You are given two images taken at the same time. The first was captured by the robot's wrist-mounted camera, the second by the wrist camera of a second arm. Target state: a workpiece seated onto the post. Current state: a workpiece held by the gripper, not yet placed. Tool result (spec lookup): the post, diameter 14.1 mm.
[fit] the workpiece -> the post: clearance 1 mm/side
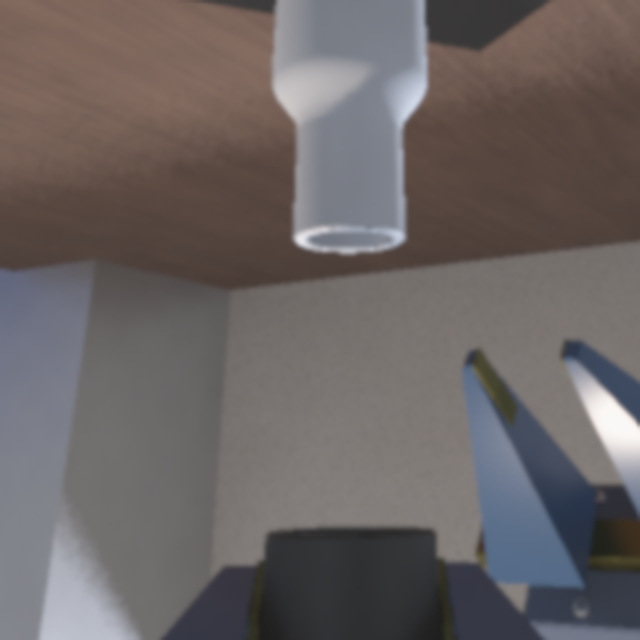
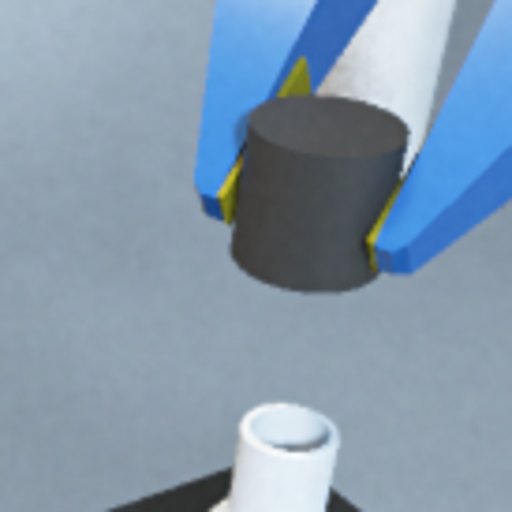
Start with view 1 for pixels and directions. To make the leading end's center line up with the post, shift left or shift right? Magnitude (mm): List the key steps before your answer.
Leading end at (351, 530), post at (349, 240)
Gap along the axis ≈ 30.5 mm
Pushed straight on, it lands at (351, 250)
Its miss has a component of 2.5 px right
Scale that way ≈ 7.66 px/mm
Offset = 2.5 / 7.66 = 0.3 mm
Answer: left, 0.3 mm
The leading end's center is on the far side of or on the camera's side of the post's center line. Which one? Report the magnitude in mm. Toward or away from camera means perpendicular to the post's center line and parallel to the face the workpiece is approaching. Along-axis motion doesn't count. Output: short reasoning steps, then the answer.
View 1: leading end at (351, 530), post at (349, 240)
View 2: leading end at (305, 258), post at (290, 429)
Let g be the gap along the axis, d the offset away from view 1's camera, and s the offset to the right in view 1
s ≈ 0.3 mm
In view 1 it looks 31.2 mm out along the axis: 0.98 g + 0.2 d = 31.2
In view 2 it looks 22.4 mm out along the axis: 0.84 g - 0.51 d - 0.19 s = 22.4
Solving: g = 30.6 mm, d = 6.3 mm
Answer: far side, 6.3 mm
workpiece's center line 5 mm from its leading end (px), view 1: (351, 585)
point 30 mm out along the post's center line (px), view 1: (348, 527)
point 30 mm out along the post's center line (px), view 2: (323, 244)
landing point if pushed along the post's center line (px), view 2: (272, 449)
